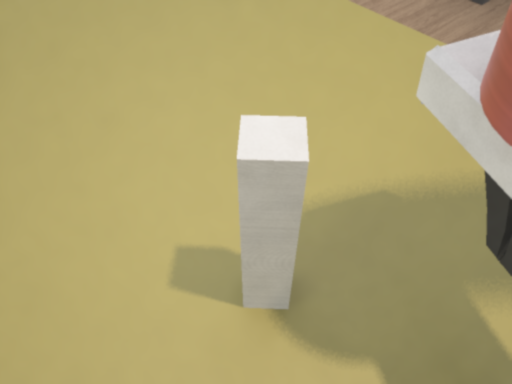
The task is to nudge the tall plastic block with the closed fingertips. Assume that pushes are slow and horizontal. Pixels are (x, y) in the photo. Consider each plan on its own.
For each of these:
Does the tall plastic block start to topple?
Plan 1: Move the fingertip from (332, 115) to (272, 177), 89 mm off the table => Yes.
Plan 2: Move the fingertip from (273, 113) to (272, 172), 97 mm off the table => Yes.
